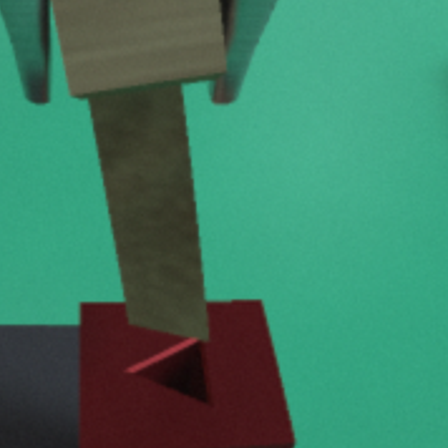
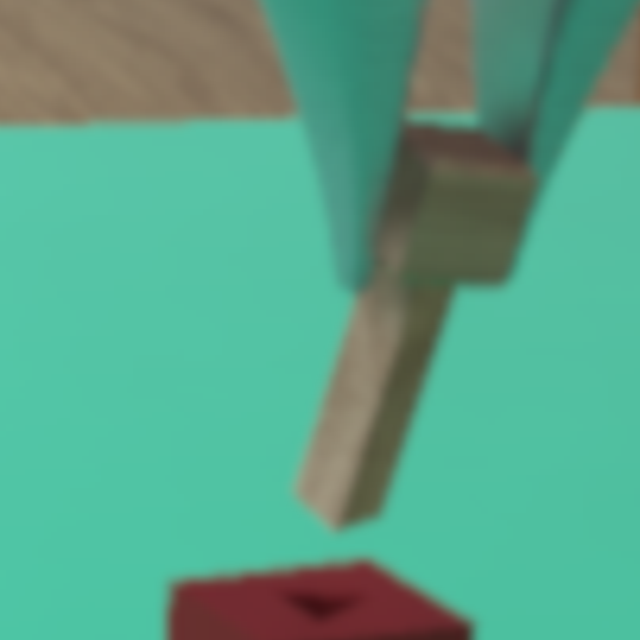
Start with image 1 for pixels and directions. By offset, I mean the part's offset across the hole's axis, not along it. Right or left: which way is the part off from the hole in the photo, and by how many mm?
Left, 1 mm
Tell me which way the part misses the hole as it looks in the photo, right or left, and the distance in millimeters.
Left, 1 millimeter
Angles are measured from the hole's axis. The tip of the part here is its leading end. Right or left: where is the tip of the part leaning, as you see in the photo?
right
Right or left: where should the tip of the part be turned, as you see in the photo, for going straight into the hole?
left
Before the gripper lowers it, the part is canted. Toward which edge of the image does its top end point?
Left
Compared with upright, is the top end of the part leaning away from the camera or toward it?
away
